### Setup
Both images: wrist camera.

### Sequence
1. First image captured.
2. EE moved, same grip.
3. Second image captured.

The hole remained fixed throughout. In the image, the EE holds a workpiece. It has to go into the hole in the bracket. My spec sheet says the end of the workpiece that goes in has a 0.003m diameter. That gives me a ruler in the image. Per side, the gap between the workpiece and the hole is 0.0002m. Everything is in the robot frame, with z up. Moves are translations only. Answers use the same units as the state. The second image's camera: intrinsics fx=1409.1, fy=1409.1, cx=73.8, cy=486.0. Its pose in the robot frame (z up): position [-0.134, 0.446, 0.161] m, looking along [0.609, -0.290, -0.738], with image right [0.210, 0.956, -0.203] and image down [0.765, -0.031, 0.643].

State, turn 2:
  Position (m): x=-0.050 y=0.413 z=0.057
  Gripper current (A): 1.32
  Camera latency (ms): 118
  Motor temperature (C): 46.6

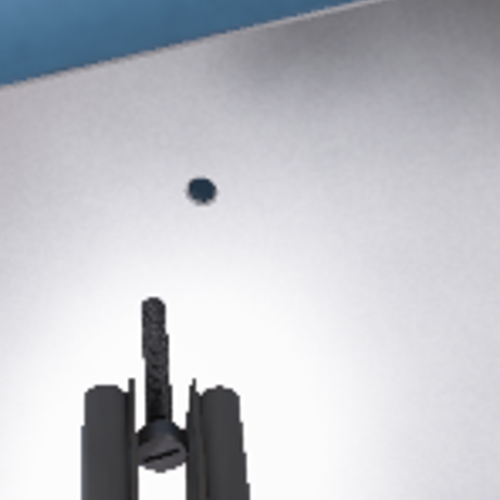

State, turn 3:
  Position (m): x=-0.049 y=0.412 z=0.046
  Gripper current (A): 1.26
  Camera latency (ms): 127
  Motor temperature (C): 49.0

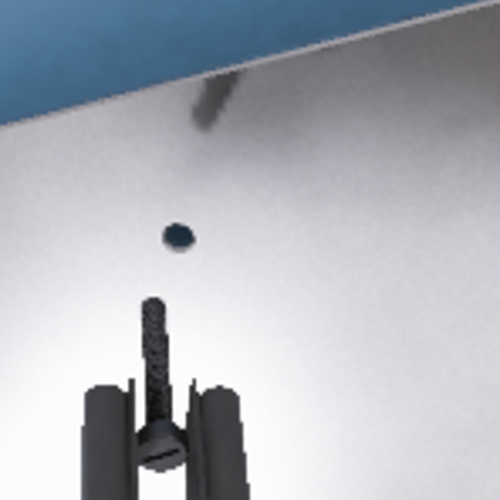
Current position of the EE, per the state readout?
x=-0.049 y=0.412 z=0.046

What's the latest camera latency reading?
127 ms

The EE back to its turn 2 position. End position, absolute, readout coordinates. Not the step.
x=-0.050 y=0.413 z=0.057
